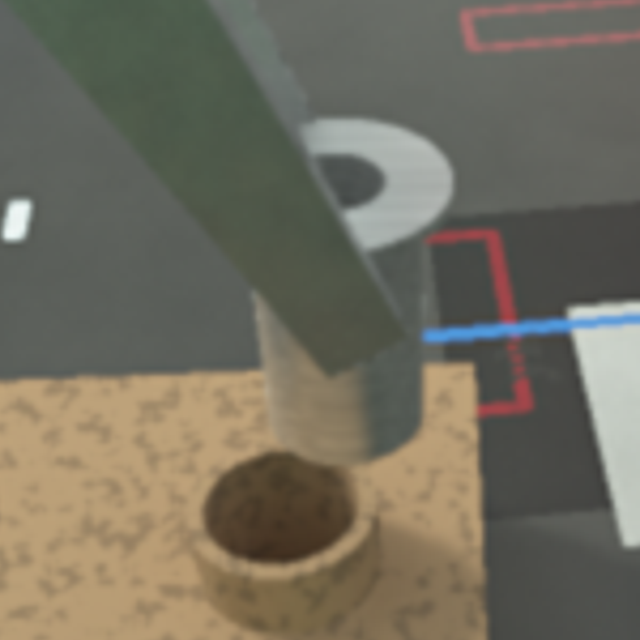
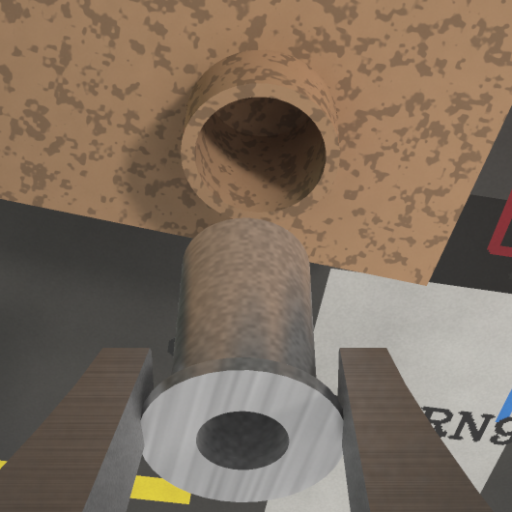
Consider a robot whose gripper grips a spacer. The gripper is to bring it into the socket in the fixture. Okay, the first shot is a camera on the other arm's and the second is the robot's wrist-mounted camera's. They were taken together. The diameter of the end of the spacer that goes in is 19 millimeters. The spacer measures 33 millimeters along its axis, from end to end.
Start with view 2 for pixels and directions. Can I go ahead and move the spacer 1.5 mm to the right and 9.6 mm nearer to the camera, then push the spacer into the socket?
No. Swing the spacer's tail end 2 degrees nearer to the camera, pivoting on its leading end. Then make that move, and push it straight in.
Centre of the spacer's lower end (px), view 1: (347, 411)
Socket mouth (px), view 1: (281, 505)
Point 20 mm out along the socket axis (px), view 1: (262, 391)
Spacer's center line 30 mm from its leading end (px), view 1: (333, 203)
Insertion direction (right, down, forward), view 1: [0.02, 0.72, 0.70]
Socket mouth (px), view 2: (260, 157)
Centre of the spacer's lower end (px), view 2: (246, 269)
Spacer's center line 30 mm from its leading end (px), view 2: (243, 424)
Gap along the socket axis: 15.8 mm
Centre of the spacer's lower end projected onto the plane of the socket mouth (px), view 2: (248, 209)
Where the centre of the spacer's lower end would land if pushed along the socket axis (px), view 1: (357, 500)

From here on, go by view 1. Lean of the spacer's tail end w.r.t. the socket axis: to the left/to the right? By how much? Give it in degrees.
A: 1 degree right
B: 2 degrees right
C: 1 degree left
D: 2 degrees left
B

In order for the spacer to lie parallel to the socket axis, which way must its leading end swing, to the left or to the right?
Right
